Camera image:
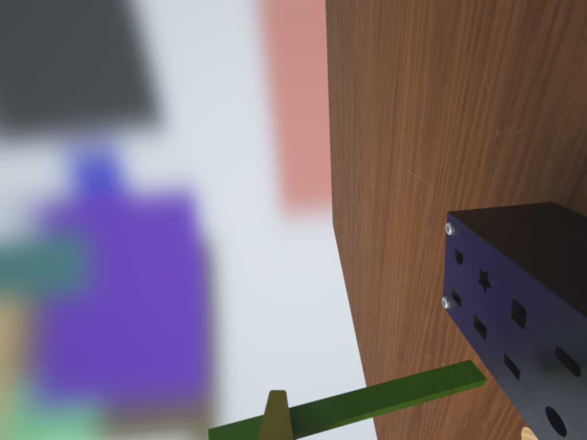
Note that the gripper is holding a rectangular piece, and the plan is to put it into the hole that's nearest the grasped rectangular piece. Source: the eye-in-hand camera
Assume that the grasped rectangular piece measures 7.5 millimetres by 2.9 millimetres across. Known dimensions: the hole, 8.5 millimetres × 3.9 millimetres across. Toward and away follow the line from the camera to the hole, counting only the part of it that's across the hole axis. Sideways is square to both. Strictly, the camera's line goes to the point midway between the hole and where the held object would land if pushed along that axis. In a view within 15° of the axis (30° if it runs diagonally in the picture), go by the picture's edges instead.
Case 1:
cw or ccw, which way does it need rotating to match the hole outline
ccw

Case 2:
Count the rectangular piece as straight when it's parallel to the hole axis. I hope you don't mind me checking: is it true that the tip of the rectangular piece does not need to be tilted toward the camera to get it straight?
No

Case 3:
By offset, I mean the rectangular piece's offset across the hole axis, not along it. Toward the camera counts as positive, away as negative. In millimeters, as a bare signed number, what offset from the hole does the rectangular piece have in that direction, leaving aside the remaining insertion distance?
-1.2

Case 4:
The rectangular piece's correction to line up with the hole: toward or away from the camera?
Toward

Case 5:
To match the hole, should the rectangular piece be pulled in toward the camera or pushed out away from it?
Pulled in

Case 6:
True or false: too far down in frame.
True

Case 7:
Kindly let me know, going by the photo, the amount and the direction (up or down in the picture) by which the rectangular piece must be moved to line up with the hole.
Up, 0.7 mm

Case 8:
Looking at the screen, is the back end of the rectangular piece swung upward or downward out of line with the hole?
downward

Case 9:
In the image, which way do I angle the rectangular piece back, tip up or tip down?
Tip down

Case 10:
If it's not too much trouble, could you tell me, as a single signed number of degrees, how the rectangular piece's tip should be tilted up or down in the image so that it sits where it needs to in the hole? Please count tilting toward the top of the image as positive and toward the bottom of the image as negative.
-8°
